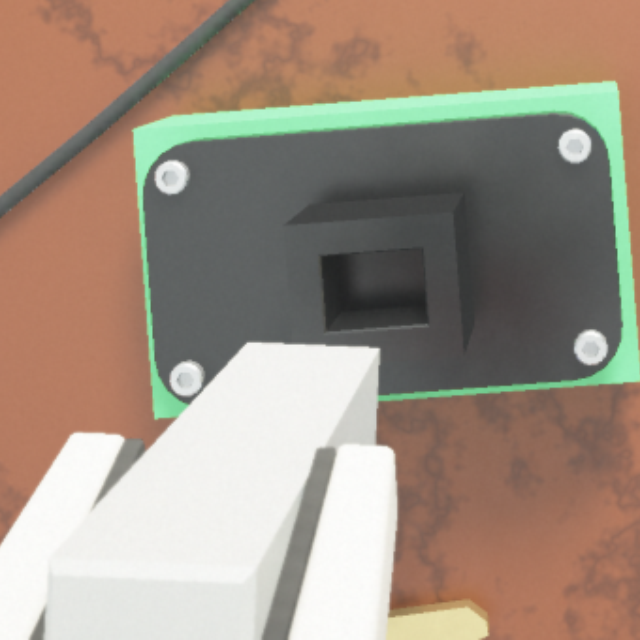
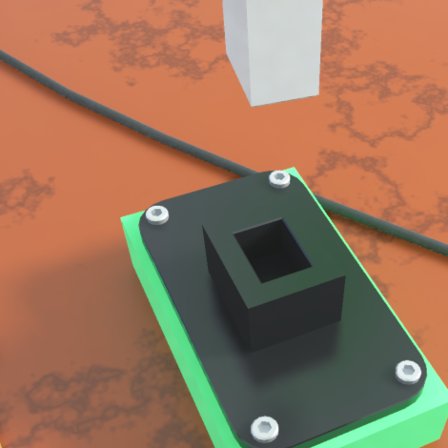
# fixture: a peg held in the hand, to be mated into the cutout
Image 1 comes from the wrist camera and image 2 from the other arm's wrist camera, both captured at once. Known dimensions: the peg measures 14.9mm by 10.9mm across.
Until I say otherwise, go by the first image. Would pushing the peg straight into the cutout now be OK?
Not yet. Turn the peg 6.9 degrees counterclockwise, as seen from its tail end. Shift the peg 0.10 cm left. Then slide it straight in.
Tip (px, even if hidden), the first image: (313, 391)
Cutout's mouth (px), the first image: (373, 290)
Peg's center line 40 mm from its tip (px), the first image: (182, 589)
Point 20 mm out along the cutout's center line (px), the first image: (343, 334)
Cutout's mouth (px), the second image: (272, 249)
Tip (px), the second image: (271, 77)
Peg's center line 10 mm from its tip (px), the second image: (270, 16)
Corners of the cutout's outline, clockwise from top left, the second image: (233, 233), (281, 217), (312, 265), (261, 282)
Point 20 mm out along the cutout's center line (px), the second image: (270, 173)
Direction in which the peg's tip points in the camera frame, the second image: [-0.04, 0.57, 0.82]
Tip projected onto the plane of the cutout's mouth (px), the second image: (274, 252)
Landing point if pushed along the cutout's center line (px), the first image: (380, 289)
